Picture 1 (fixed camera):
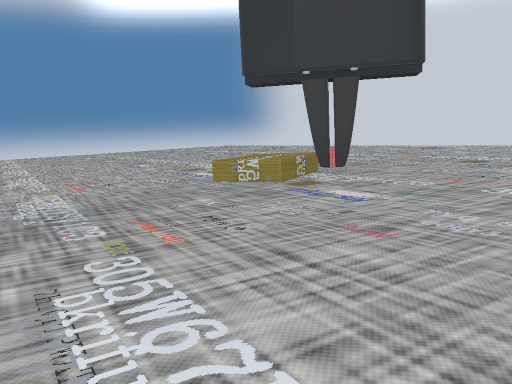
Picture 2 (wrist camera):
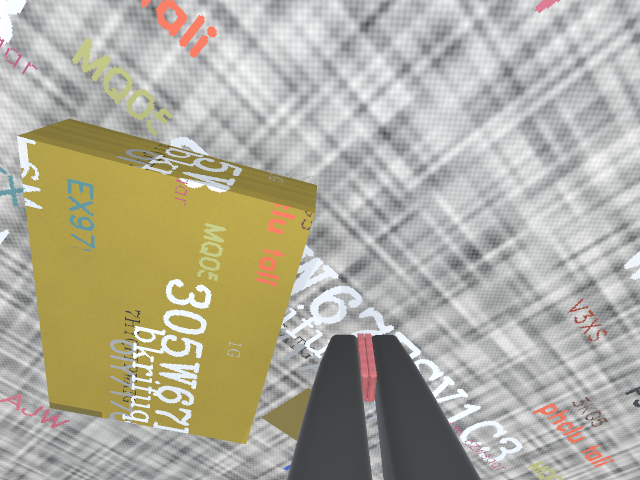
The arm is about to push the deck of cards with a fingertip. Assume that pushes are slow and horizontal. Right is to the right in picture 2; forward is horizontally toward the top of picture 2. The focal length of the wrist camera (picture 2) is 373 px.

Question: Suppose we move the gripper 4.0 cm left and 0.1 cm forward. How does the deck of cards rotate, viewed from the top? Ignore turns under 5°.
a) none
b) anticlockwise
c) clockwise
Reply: c

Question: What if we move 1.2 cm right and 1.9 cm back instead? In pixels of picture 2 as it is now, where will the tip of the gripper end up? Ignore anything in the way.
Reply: [398, 390]

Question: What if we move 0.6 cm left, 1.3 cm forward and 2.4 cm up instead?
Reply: [349, 381]
